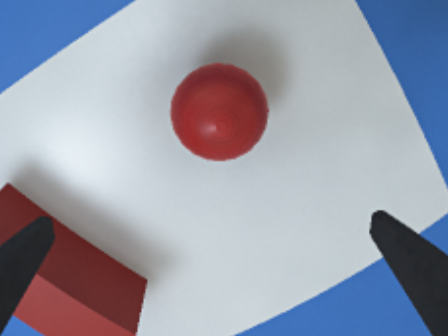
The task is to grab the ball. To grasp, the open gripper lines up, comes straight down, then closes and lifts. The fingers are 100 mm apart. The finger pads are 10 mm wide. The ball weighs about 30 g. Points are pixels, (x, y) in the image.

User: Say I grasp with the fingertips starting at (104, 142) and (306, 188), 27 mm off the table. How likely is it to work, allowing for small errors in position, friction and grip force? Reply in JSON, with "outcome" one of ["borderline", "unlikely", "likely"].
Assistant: {"outcome": "unlikely"}
